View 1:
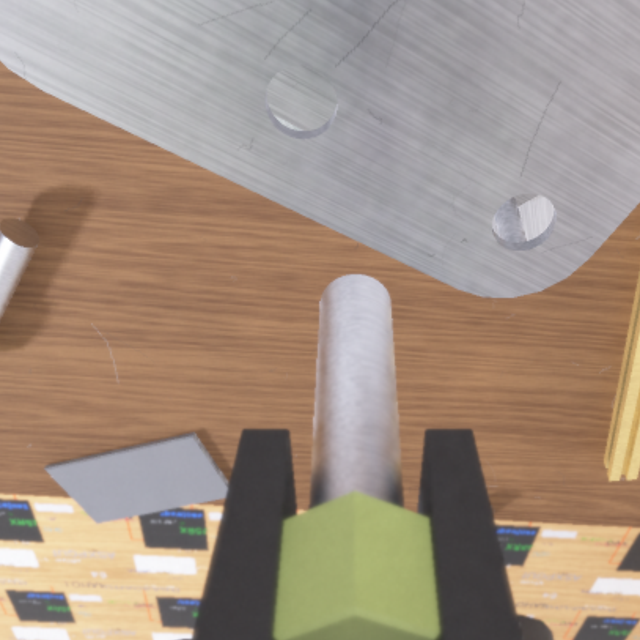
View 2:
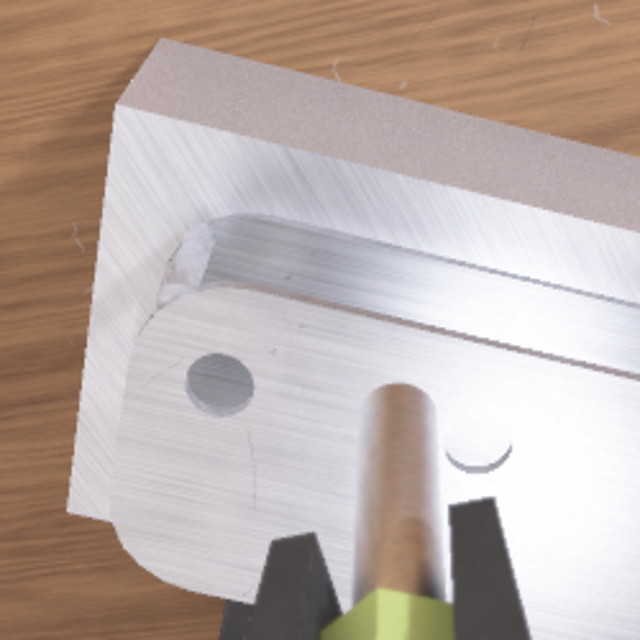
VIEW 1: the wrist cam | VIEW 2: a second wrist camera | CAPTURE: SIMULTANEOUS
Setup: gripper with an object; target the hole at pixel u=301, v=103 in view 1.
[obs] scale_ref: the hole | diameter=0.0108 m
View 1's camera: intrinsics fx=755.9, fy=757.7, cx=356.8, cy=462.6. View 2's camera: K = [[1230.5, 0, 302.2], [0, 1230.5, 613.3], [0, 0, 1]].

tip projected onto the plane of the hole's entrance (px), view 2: (398, 344)
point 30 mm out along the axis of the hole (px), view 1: (289, 211)
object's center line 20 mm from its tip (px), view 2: (398, 505)
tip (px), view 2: (397, 416)

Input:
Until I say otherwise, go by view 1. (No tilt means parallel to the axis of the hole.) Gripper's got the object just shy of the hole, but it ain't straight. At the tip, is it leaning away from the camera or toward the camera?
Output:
Away

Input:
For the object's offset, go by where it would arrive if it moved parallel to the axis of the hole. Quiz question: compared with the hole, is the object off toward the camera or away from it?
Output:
Away from it

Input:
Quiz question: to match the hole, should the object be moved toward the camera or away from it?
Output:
Toward it
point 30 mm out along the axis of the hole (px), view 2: (487, 553)
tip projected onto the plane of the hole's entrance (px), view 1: (355, 222)
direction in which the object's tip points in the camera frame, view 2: [0.05, -0.66, 0.75]
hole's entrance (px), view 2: (478, 445)
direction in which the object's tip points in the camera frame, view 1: [0.00, -0.70, 0.71]
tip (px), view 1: (355, 305)
